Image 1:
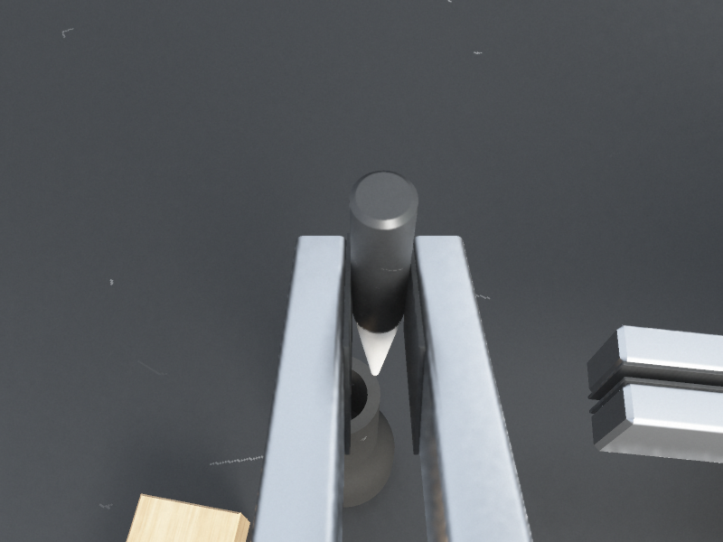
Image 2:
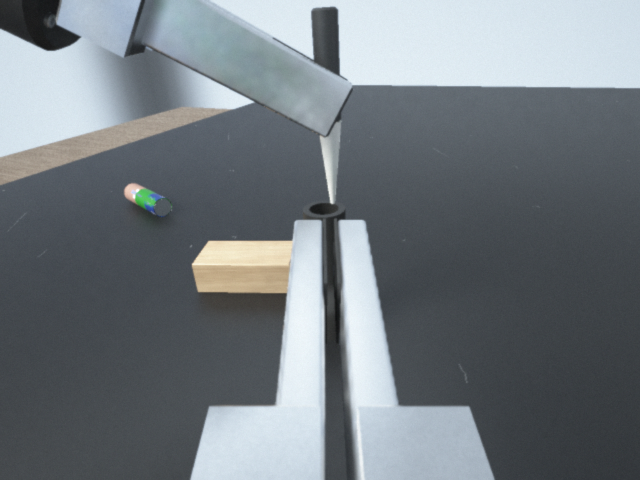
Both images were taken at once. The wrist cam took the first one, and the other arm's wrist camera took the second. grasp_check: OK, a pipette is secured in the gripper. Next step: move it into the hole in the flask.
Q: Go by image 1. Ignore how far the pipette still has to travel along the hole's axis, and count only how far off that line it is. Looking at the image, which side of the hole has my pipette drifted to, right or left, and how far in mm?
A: Right, 9.4 mm
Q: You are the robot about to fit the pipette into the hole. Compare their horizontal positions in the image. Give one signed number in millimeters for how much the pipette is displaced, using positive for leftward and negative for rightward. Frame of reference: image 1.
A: -9.4 mm
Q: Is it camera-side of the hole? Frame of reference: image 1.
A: No.
